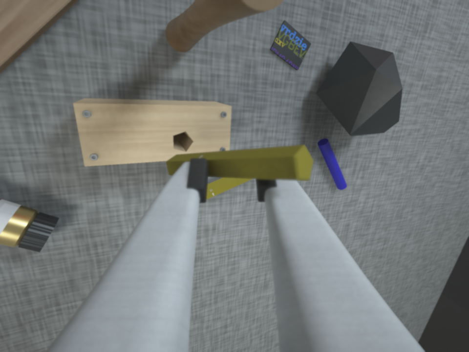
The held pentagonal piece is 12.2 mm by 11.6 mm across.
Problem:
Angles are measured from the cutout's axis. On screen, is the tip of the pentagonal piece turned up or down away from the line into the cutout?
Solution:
down
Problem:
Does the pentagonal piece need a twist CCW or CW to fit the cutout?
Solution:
It needs a 6° twist CW.
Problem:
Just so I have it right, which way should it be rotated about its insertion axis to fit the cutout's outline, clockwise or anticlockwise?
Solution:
Clockwise
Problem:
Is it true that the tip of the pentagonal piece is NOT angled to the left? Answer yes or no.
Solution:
no
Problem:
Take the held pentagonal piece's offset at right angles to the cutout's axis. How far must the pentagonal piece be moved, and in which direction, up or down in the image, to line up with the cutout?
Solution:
6.4 mm up
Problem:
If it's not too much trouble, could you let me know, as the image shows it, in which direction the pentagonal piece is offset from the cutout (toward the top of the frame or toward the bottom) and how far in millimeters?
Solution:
Toward the bottom of the frame, 6.4 mm
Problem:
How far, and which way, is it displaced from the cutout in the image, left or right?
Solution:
9.6 mm left
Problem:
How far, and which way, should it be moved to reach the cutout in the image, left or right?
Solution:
9.6 mm right
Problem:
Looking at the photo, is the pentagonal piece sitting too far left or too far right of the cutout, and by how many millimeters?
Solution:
Too far left, 9.6 mm
